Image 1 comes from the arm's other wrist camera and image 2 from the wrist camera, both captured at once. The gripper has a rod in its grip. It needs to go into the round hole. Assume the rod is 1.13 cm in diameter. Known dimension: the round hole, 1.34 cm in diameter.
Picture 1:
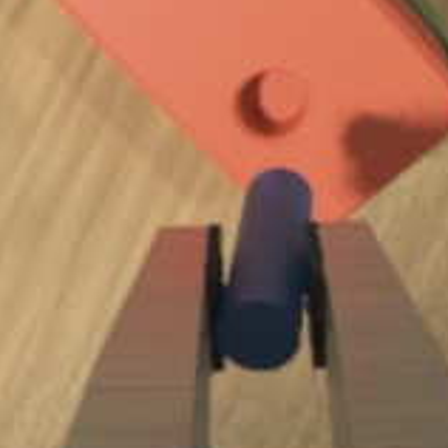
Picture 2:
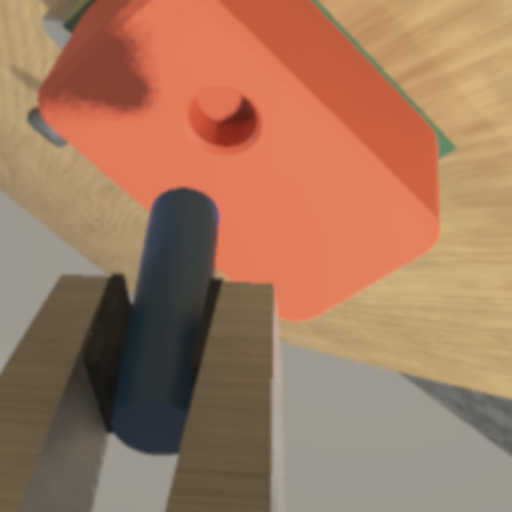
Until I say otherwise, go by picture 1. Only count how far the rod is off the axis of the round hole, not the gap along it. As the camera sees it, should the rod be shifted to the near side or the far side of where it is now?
the near side
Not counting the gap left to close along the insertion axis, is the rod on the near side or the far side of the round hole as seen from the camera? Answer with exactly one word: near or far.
far
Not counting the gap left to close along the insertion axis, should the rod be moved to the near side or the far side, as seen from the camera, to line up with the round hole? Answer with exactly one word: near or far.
near
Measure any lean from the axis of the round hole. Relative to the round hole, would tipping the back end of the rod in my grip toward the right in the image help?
Yes
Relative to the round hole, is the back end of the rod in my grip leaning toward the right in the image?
No
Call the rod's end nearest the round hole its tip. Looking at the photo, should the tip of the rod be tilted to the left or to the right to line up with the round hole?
To the left.
